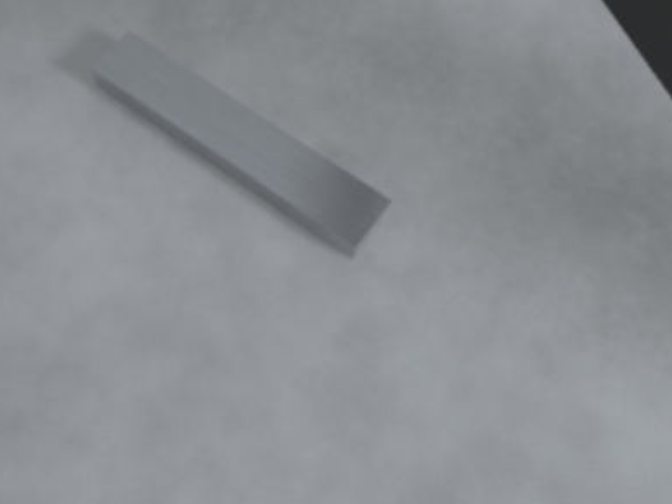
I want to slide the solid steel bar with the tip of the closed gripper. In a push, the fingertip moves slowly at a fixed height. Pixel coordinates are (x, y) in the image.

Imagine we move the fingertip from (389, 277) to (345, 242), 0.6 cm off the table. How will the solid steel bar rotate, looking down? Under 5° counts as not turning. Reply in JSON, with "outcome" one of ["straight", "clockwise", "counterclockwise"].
{"outcome": "straight"}
